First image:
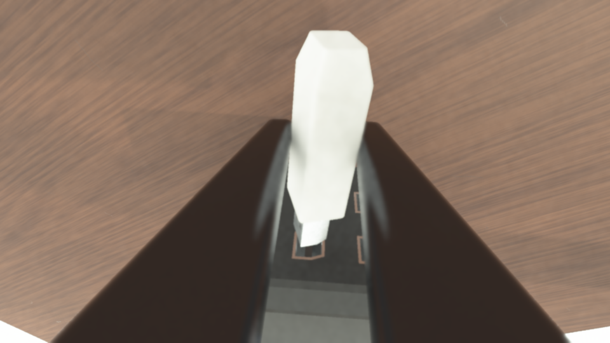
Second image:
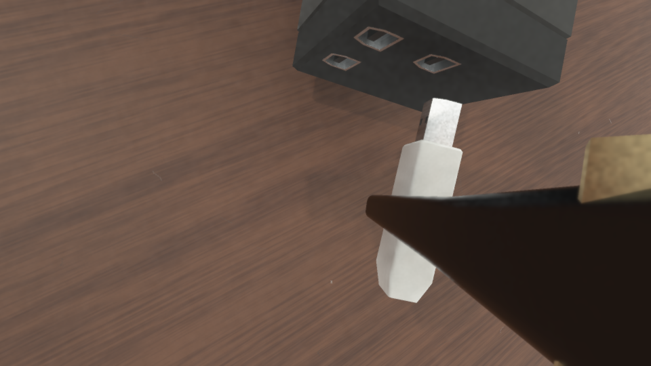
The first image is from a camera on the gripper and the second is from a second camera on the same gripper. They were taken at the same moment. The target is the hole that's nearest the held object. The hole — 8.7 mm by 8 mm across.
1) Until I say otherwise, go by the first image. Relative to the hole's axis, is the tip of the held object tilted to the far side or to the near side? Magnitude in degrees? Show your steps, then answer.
If it were straight, the held object would be seen about 40° from end-on
It's seen about 41° from end-on
Its rear end leans 41 - 40 = 1° to the far side, so its tip points to the near side
=> Near side, 1 degree
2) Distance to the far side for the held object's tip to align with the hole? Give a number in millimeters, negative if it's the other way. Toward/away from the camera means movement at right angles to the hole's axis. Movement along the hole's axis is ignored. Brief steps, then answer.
The first image: tip at [309, 233], hole at [309, 245]
The second image: tip at [441, 103], hole at [434, 63]
Let g be the gap along the axis, d the offset away from the first image's camera, and s the offset to the right in the first image
s ≈ 0.0 mm
In the first image it looks 3.2 mm out along the axis: 0.62 g + 0.79 d = 3.2
In the second image it looks 9.6 mm out along the axis: 0.92 g + 0.3 d - 0.25 s = 9.6
Solving: g = 12.2 mm, d = -5.6 mm
=> 5.6
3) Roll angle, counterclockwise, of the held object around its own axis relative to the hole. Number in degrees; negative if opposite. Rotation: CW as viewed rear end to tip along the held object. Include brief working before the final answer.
Across its tip, its midline runs from [297, 235] to [322, 231]
Matched to the hole, that would run from [296, 232] to [323, 235]
So it's rolled about 19° counterclockwise
=> 19
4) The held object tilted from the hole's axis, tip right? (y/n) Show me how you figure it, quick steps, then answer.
Tip at [309, 233]
50 mm back along its center line: [336, 50]
If it were straight, that would be at [322, 50]
The difference has a component of 13.5 px right
At about 5.58 px/mm, that's 13.5 / 5.58 = 2.4 mm
Its rear end leans asin(2.4 / 50) = 3° that way, so its tip points left
=> No
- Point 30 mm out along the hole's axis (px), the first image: [314, 170]
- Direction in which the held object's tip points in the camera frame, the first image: [-0.08, 0.78, 0.63]
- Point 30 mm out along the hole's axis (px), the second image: [415, 168]
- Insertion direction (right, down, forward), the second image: [0.18, -0.98, -0.01]
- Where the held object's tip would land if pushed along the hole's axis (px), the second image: [449, 57]
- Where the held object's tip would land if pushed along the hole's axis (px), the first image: [308, 260]
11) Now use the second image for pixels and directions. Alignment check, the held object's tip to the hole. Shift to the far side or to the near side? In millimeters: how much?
Far side, 4.2 mm
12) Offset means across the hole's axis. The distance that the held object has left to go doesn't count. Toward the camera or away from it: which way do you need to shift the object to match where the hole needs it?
Away
